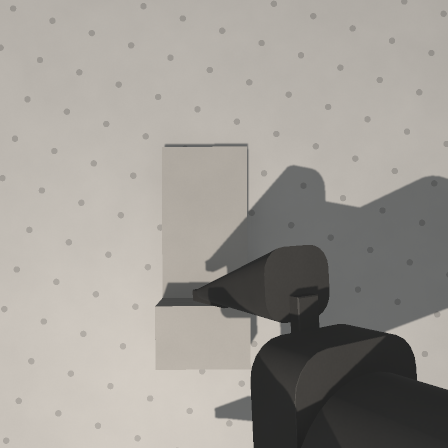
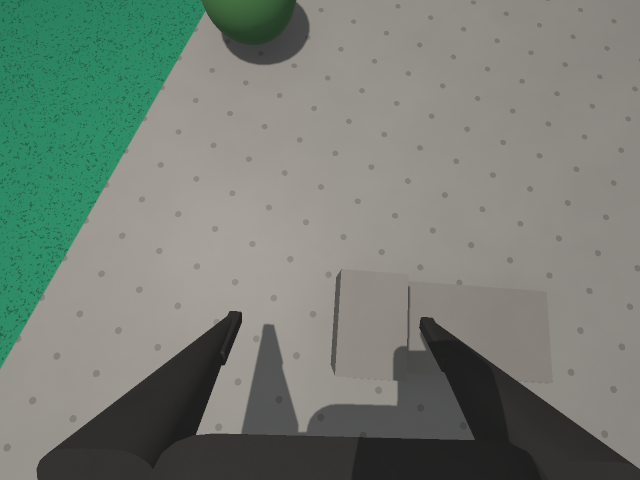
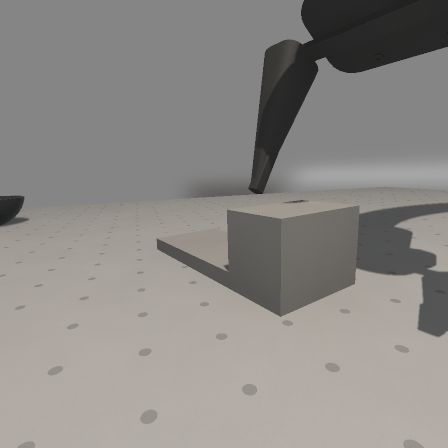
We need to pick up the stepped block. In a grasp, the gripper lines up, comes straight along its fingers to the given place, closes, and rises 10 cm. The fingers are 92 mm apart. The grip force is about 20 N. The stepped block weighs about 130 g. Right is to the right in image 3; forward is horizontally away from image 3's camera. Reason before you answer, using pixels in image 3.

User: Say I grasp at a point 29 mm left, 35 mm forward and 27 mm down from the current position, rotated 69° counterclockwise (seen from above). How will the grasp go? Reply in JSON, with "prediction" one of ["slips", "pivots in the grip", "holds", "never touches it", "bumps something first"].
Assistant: Open fingertips: [177, 247] and [327, 231]
Their height above the table: 23 mm
Way in: clear.
The fingers overlap it by 16 mm from their tips.
They meet a corner or a slope.
That's too steep for friction to hold.
Answer: {"prediction": "slips"}
